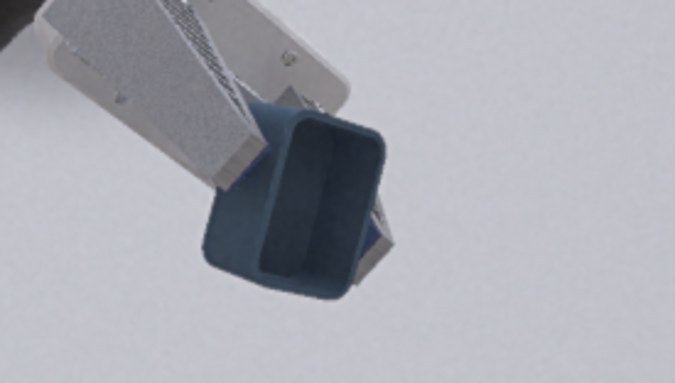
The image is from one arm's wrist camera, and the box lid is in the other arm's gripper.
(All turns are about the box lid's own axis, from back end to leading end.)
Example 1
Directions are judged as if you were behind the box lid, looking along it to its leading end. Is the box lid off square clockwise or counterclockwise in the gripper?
clockwise
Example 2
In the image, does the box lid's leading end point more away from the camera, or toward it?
toward
